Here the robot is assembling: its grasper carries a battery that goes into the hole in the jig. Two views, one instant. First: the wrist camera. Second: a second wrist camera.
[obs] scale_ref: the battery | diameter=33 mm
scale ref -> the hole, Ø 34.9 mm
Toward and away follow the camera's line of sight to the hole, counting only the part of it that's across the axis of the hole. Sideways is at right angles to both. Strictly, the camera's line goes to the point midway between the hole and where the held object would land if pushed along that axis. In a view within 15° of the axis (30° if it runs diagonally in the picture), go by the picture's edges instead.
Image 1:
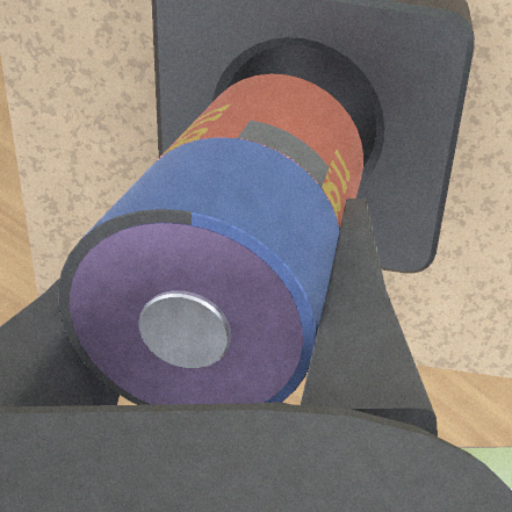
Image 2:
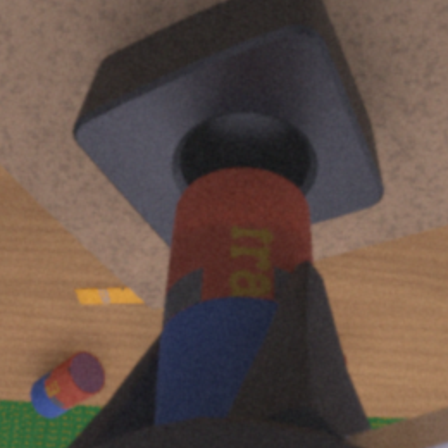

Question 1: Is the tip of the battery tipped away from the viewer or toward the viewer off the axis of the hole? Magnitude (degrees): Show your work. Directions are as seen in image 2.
If it were straight, the battery would be seen about 46° from end-on
It's seen about 46° from end-on
Its tail end leans 46 - 46 = 0°
=> 0 degrees
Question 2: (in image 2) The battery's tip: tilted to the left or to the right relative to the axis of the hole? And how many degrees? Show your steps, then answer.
Tip at (242, 217)
30 mm back along its center line: (240, 319)
If it were straight, that would be at (239, 320)
The difference has a component of 0.2 px to the right
At about 4.68 px/mm, that's 0.2 / 4.68 = 0.0 mm
Its tail end leans asin(0.0 / 30) = 0° that way
=> 0 degrees
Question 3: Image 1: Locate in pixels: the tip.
(282, 155)
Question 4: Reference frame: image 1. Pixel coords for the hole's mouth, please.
(298, 127)
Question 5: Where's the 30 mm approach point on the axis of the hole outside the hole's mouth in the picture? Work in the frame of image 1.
(269, 179)
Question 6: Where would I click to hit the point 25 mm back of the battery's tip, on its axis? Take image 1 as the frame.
(253, 208)
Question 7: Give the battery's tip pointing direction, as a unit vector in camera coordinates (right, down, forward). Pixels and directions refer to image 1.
[0.04, -0.51, 0.86]
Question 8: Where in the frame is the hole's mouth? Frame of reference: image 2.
(244, 170)
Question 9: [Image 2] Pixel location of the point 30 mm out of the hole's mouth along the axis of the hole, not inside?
(241, 256)
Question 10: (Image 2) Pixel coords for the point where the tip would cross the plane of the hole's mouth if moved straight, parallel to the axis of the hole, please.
(244, 170)
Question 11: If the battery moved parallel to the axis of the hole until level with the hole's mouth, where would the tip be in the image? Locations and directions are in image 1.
(297, 127)
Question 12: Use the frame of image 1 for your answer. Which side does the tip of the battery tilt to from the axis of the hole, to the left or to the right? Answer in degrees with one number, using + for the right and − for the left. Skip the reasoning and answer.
0
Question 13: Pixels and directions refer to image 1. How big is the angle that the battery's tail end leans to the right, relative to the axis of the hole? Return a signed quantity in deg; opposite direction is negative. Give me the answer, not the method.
0
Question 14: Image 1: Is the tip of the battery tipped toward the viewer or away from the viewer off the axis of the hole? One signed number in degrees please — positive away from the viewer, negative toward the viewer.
0
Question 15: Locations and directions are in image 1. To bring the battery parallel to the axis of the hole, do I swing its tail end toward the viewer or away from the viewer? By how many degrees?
0 degrees
